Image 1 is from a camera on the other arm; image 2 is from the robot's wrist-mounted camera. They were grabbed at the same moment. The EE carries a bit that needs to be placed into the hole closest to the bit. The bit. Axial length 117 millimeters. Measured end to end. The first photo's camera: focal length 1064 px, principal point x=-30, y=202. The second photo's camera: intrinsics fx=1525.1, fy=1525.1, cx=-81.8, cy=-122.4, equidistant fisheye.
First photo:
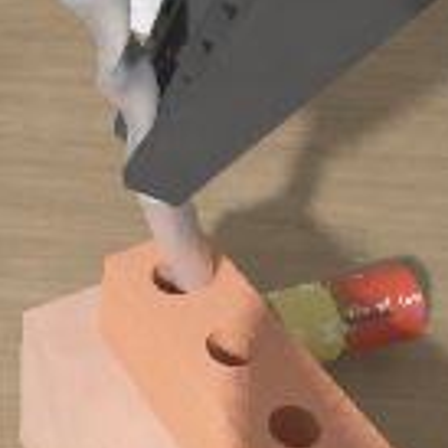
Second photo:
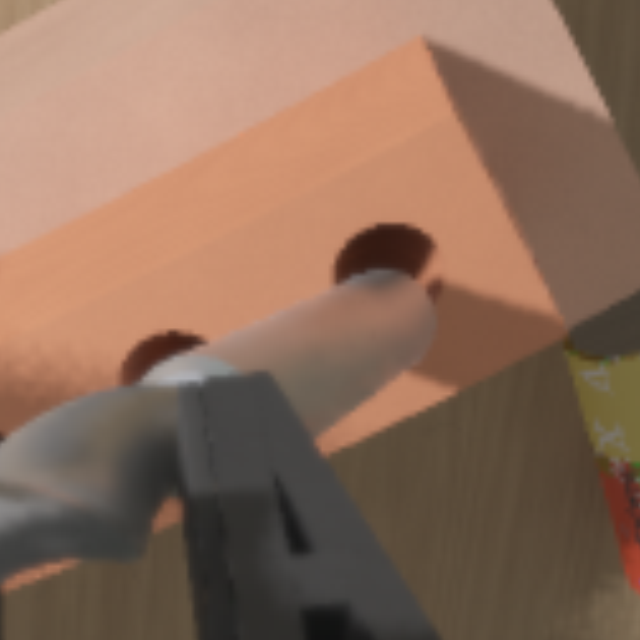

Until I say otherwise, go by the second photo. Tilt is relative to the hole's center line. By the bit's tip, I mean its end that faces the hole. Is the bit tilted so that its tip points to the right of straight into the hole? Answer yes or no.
yes
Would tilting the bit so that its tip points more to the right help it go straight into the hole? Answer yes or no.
no
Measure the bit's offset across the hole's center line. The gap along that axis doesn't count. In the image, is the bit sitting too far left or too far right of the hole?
Left
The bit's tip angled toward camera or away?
away
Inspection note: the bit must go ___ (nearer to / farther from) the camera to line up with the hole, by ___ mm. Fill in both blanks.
Nearer to, 3.9 mm
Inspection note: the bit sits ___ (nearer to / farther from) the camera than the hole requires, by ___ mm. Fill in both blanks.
Farther from, 3.9 mm
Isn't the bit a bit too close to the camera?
No
